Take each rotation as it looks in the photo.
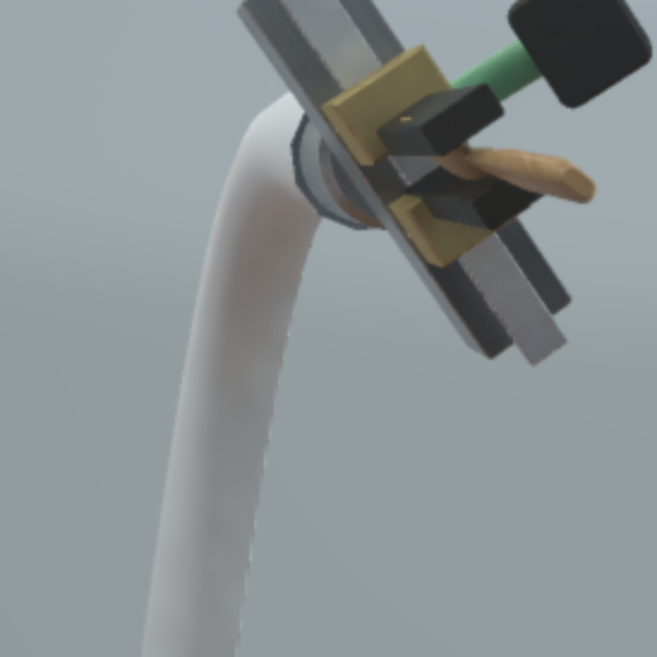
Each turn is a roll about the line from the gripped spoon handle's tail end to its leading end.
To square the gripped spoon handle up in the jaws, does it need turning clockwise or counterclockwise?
Clockwise
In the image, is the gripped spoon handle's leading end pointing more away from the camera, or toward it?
Toward
